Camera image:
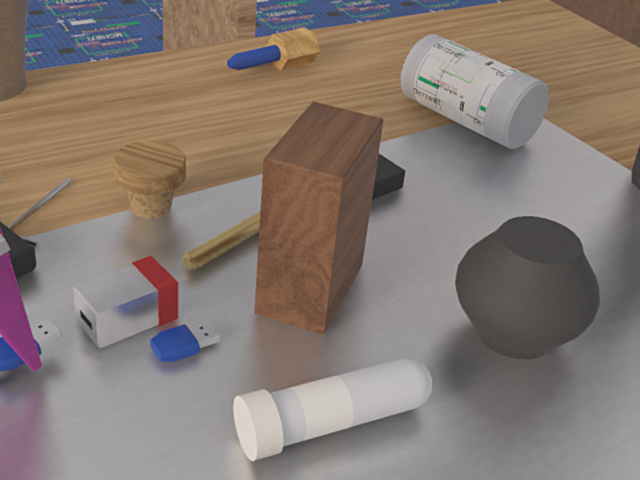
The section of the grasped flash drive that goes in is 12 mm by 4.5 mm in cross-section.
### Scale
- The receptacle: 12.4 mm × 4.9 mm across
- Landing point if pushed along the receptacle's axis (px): [85, 315]
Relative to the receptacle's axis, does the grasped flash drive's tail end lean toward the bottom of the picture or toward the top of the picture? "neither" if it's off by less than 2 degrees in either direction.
Down
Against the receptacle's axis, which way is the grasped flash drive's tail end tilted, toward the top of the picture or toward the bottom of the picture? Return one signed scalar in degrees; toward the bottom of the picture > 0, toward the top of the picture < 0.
8
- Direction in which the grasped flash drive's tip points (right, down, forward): [0.73, -0.44, 0.53]
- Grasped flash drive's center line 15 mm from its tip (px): [26, 343]
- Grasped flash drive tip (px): [54, 327]
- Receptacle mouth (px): [86, 320]
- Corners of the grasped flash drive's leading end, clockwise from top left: [47, 317], [60, 330], [62, 337], [49, 323]
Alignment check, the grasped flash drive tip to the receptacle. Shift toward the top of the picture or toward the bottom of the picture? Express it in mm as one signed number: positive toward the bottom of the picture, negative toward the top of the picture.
2.2
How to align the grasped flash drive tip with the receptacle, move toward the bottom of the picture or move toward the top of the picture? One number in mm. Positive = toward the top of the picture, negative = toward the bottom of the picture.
-2.2
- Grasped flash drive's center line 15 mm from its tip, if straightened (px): [24, 338]
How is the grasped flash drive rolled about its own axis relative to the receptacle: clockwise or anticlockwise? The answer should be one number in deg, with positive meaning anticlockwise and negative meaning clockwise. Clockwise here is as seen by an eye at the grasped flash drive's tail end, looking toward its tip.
0
